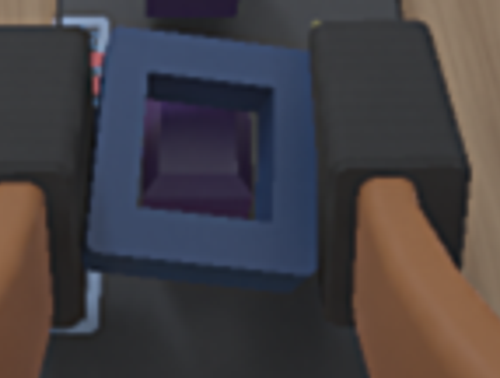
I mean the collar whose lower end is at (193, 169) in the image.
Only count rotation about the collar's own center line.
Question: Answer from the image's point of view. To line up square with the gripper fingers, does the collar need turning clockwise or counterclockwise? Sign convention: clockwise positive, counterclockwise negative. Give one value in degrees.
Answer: -4
